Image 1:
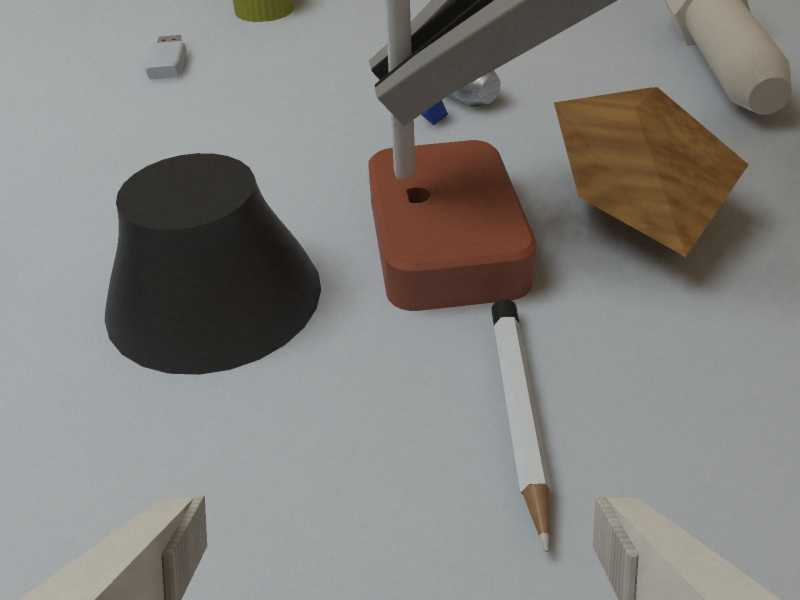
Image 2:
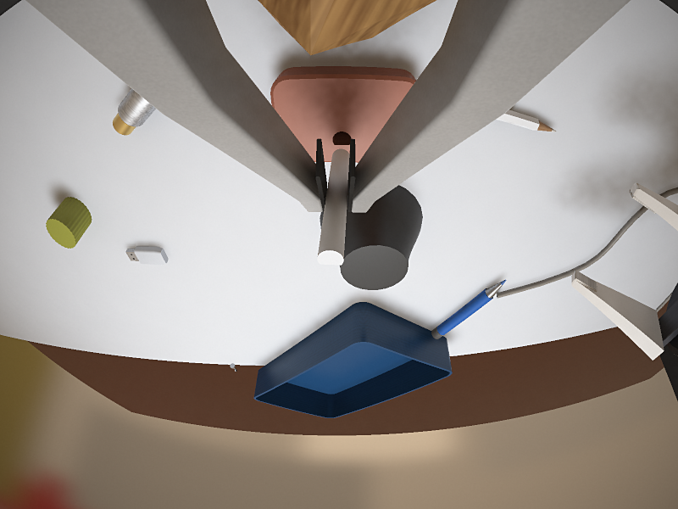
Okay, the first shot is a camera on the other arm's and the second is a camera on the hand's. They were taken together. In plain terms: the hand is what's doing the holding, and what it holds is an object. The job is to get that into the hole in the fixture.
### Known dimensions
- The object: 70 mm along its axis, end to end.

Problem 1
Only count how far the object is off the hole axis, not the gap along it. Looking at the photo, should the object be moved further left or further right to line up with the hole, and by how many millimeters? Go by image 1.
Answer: Further right, 5 mm

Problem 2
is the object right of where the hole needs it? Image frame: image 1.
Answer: no

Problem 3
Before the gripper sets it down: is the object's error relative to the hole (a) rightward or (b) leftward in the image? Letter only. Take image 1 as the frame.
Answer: b

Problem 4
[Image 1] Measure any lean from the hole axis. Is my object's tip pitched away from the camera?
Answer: No.

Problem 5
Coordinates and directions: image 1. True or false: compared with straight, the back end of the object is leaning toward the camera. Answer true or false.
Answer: false

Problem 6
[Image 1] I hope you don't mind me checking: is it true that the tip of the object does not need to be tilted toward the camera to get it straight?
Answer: Yes
